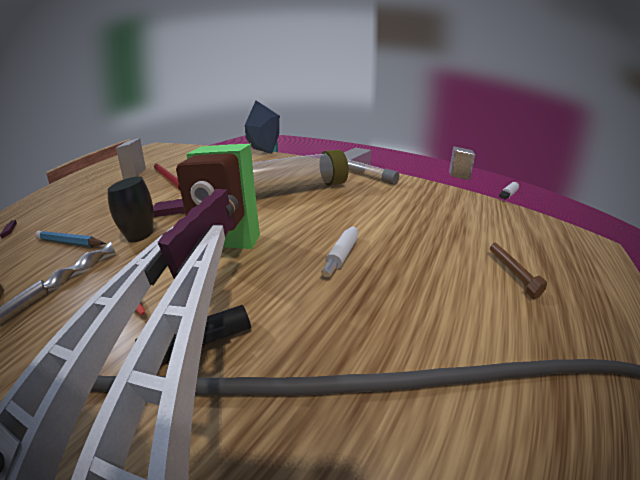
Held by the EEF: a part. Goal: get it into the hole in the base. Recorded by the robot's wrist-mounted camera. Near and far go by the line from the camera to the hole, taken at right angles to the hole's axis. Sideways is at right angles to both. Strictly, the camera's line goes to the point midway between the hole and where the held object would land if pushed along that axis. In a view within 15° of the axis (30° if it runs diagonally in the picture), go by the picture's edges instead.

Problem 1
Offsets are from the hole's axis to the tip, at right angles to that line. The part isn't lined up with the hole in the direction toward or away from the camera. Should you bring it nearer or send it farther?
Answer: Farther
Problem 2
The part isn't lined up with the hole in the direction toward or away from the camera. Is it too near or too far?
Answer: Too near
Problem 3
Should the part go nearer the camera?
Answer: No
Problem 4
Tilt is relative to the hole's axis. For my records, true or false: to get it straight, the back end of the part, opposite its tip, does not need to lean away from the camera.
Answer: True
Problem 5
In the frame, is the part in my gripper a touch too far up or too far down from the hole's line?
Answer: down
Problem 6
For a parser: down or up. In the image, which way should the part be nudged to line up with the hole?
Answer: up
